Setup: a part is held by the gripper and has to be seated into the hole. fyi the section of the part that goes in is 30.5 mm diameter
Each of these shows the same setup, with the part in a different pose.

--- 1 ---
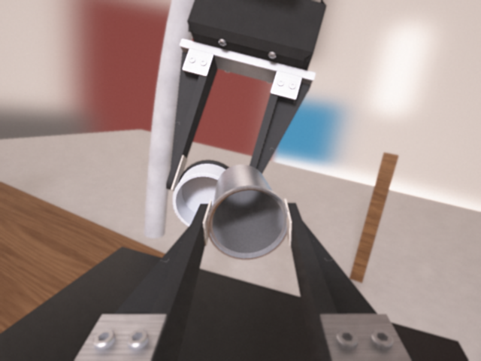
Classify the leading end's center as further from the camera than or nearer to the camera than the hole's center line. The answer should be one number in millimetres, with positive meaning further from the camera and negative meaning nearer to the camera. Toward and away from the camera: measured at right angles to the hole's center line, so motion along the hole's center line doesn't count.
-16.7

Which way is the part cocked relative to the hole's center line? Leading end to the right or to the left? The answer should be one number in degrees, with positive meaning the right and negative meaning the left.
-7
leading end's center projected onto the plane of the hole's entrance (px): [241, 186]
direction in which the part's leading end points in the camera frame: [-0.10, -0.37, 0.92]

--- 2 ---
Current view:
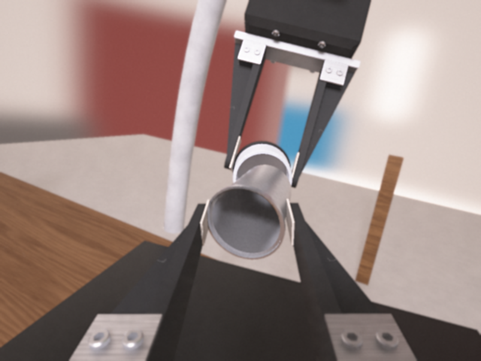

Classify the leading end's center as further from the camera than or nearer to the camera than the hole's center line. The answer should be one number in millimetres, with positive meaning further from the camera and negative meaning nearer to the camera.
-2.9

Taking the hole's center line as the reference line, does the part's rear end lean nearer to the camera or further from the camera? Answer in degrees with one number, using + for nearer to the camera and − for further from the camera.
0

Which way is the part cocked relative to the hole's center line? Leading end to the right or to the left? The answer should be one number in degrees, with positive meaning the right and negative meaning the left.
+17
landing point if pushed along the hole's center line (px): [264, 175]
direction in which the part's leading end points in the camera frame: [0.31, -0.36, 0.88]

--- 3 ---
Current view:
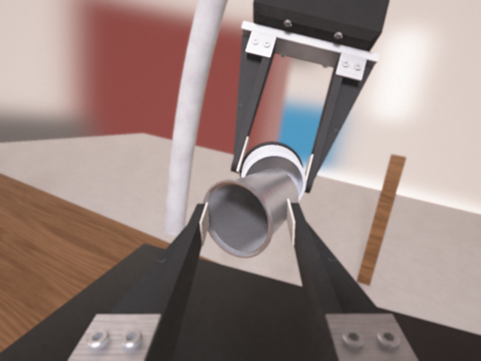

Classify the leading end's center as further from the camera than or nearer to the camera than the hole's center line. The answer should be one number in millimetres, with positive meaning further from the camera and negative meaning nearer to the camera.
+2.8

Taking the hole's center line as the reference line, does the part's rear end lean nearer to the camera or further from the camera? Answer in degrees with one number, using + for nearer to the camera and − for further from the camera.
+9

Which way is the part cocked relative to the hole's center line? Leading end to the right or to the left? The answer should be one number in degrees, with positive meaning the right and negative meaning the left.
+29
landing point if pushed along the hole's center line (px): [273, 188]
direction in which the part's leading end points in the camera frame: [0.53, -0.24, 0.82]

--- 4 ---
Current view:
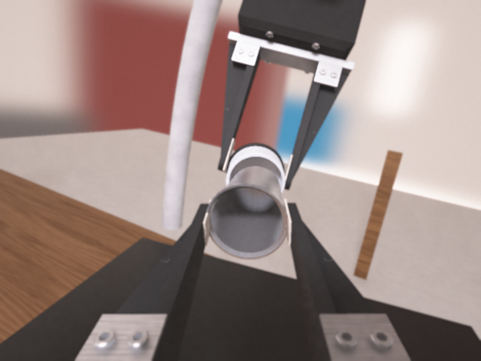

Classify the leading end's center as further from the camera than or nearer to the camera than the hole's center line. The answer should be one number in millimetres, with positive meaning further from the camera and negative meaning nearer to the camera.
-4.0

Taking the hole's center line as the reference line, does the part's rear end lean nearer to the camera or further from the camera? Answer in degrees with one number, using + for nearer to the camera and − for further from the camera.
+2

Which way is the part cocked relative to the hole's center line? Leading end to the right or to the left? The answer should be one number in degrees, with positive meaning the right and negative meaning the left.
+6
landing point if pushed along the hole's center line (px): [255, 176]
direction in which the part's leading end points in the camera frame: [0.13, -0.32, 0.94]

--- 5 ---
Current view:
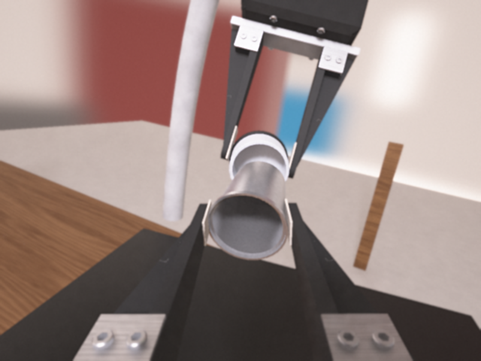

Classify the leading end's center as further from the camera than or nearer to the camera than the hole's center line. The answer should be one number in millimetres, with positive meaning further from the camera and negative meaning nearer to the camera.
-0.4

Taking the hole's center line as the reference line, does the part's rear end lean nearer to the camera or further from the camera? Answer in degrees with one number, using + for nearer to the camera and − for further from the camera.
-6

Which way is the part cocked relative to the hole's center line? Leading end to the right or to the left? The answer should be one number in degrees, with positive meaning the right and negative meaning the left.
+10
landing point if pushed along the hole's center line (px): [259, 169]
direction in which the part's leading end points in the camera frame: [0.19, -0.47, 0.86]

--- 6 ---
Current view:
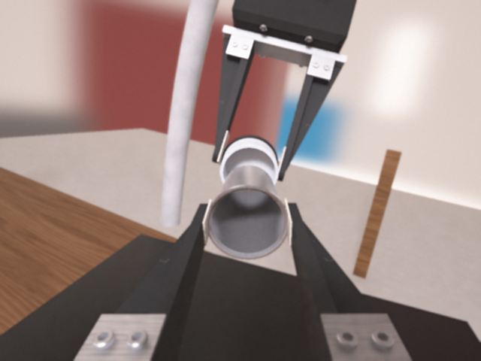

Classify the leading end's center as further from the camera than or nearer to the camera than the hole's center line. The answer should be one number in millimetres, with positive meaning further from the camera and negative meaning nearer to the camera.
0.0

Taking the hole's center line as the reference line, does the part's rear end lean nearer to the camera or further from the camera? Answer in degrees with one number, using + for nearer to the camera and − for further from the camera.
0

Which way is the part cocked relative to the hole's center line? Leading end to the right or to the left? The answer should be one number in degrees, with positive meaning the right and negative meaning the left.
0
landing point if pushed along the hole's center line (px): [249, 173]
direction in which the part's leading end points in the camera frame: [0.02, -0.35, 0.94]

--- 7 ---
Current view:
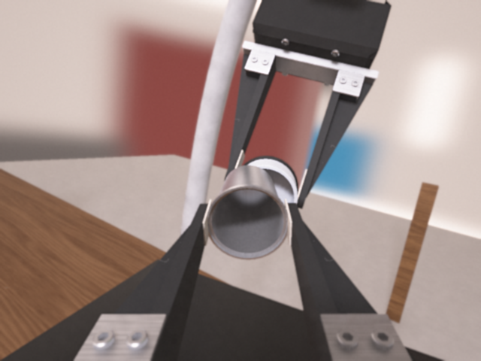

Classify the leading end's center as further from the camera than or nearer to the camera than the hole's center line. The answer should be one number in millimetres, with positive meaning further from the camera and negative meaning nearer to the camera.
-3.4

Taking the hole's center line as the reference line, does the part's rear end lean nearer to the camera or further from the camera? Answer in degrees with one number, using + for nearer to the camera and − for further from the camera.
-4

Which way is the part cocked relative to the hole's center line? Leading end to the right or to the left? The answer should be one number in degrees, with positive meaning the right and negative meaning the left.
-7
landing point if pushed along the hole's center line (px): [249, 187]
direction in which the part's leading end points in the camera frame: [0.02, -0.35, 0.94]

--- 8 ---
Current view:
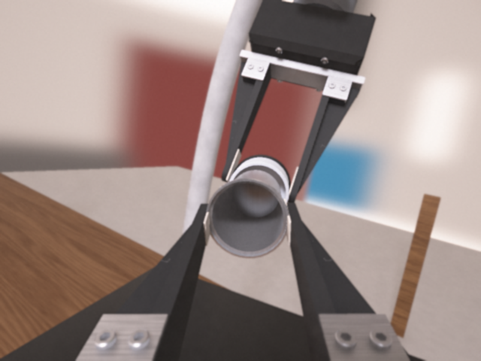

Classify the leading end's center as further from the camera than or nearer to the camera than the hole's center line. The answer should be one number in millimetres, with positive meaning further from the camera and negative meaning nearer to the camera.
-2.6

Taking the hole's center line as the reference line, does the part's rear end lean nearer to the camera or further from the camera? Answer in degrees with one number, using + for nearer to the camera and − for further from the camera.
0

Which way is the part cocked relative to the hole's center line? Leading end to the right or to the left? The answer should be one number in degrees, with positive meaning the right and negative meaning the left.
0
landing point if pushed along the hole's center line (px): [258, 188]
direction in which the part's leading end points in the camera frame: [0.13, -0.22, 0.97]
